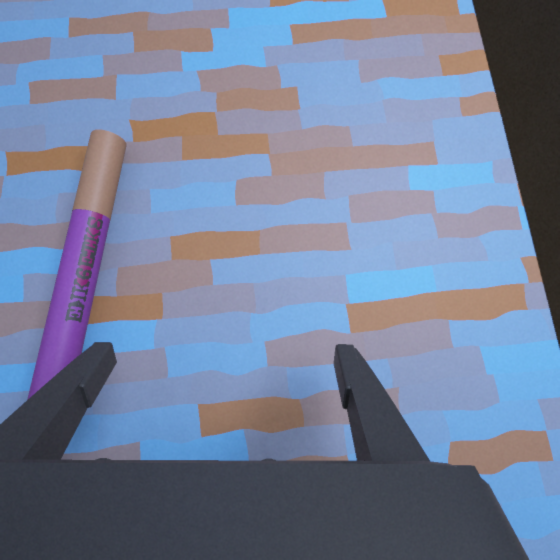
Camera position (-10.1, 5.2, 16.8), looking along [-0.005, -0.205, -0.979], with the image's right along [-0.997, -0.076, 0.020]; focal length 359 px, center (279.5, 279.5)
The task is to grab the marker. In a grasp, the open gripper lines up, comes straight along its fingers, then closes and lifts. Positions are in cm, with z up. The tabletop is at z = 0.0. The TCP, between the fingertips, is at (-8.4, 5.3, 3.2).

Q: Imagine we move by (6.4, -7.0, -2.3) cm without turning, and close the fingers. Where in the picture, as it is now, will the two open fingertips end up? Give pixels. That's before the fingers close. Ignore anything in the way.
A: (24, 191) and (197, 194)

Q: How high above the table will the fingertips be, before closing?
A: 0.9 cm

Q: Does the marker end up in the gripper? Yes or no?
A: Yes

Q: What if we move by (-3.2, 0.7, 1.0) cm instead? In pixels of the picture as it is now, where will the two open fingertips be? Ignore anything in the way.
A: (193, 380) and (430, 381)

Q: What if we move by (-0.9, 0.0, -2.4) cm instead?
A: (159, 354) and (345, 355)

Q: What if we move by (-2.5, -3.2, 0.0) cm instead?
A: (192, 272) and (400, 274)

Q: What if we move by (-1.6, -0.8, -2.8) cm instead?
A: (180, 336) and (360, 338)

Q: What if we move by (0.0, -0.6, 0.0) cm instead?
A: (117, 336) and (334, 338)

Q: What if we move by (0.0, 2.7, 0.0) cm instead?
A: (102, 431) and (330, 432)
